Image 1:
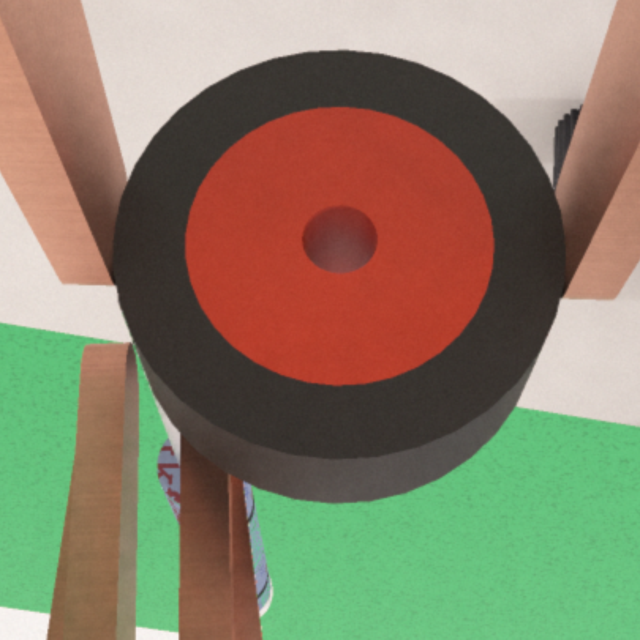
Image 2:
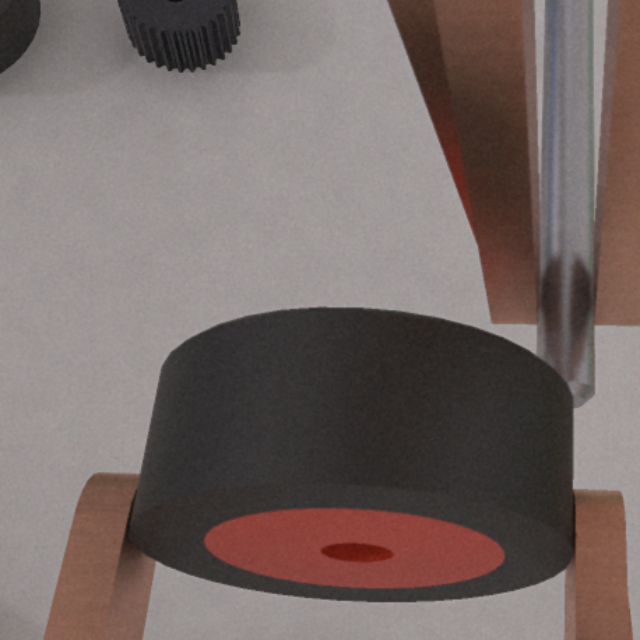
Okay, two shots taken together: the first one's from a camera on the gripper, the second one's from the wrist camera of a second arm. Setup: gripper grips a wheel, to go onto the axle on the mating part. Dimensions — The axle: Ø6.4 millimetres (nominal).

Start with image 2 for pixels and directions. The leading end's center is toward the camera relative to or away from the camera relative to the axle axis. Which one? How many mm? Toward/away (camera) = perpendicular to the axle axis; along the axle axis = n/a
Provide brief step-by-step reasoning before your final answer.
Image 2: leading end at (372, 395), axle at (565, 401)
Image 1: leading end at (337, 306), axle at (146, 292)
Let g be the gap along the axis, d the offset away from image 2's camera, and s the offset to the right in image 2
s ≈ -19.9 mm
In image 2 it looks -0.4 mm out along the axis: 0.92 g + 0.38 d + 0.03 s = -0.4
In image 1 it looks -7.4 mm out along the axis: 0.41 g + 0.85 d + 0.34 s = -7.4
Solving: g = 0.7 mm, d = -1.1 mm
So: Toward, 1.1 mm
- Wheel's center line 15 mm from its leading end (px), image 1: (339, 244)
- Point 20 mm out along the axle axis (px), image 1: (119, 204)
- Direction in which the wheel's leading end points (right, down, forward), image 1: [-0.01, 0.43, 0.90]
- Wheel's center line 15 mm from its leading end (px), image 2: (358, 539)
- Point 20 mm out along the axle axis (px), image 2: (562, 592)
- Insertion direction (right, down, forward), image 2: [0.00, -0.88, 0.48]
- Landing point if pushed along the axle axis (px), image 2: (373, 388)
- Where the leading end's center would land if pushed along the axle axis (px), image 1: (337, 309)
